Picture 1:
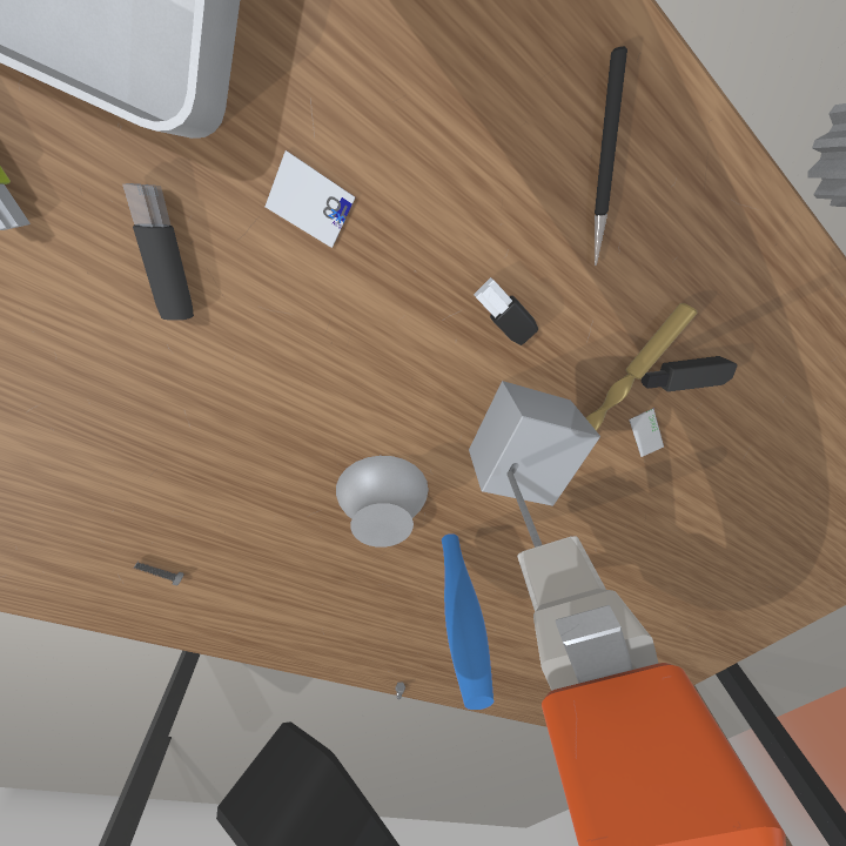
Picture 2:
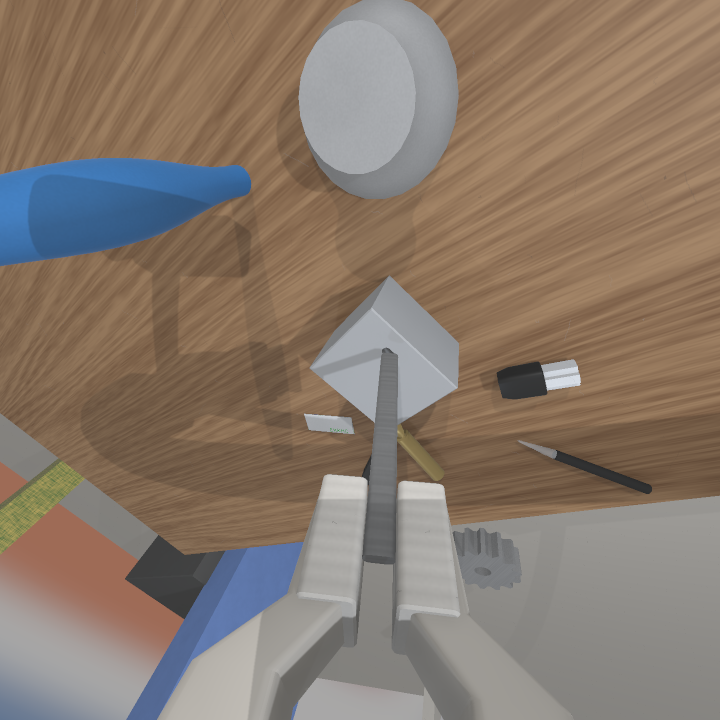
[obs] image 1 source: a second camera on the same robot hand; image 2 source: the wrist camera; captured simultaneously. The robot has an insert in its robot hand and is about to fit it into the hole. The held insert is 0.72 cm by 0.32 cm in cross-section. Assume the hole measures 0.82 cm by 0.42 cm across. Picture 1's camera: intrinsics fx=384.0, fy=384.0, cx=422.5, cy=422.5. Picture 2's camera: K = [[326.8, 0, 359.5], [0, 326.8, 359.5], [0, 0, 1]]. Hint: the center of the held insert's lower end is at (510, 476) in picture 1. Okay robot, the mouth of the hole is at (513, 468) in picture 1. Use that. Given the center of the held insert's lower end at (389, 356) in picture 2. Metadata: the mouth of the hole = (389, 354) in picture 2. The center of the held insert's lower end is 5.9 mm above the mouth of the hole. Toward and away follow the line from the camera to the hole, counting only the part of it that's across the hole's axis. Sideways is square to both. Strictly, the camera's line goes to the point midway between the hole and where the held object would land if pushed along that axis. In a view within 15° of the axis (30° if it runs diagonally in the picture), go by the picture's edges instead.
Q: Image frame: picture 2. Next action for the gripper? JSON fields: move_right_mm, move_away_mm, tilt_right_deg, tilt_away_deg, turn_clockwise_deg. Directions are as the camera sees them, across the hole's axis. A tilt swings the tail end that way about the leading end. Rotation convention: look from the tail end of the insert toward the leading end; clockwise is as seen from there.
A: {"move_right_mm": -0.2, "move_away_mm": 3.2, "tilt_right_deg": -8, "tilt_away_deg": 3, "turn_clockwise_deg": 41}
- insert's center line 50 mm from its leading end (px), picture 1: (536, 541)
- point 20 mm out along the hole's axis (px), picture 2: (380, 381)
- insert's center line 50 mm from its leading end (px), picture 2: (384, 447)
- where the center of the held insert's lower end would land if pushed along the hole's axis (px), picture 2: (392, 349)
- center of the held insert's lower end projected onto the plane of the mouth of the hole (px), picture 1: (507, 469)
